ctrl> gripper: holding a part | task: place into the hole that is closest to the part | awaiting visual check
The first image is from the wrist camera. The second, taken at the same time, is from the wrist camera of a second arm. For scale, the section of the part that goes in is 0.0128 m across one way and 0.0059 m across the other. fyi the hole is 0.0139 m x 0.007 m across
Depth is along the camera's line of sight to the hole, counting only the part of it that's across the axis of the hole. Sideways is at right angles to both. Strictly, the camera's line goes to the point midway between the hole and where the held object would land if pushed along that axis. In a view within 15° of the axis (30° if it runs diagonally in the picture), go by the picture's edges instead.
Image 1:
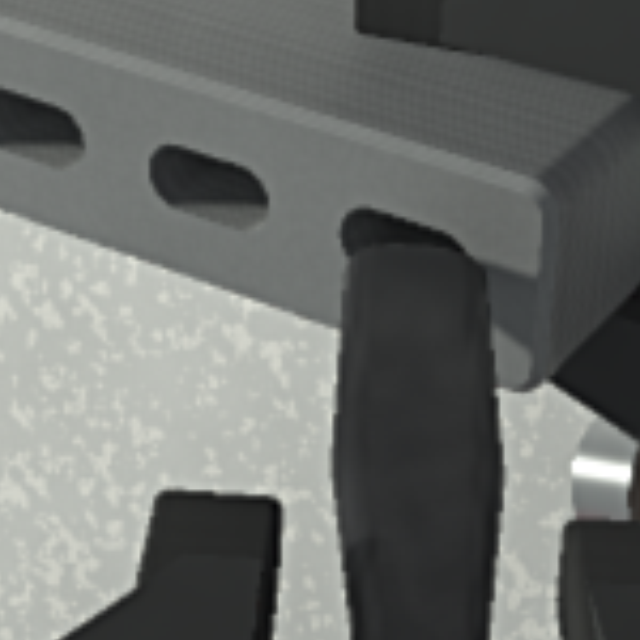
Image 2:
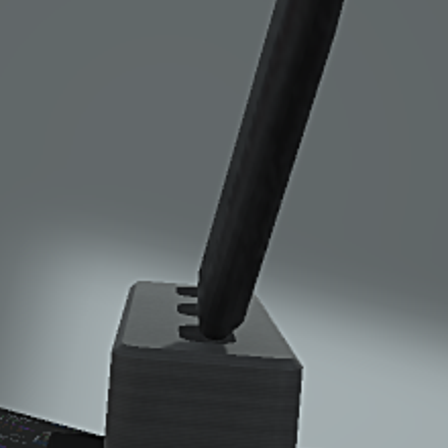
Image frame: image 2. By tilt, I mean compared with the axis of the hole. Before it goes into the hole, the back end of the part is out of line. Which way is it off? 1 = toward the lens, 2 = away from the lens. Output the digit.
1
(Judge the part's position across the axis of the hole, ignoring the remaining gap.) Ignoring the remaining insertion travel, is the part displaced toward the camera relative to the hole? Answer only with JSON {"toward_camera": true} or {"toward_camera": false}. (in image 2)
{"toward_camera": true}
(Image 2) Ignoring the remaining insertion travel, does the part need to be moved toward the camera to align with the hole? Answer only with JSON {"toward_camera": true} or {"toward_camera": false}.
{"toward_camera": false}
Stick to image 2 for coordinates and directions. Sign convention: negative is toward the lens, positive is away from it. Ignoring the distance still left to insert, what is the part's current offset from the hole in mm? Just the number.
-2.1
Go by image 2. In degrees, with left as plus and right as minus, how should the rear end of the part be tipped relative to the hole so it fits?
+10°
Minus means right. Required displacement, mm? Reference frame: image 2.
0.7 mm
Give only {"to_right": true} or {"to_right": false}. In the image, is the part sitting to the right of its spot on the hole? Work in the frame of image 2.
{"to_right": true}
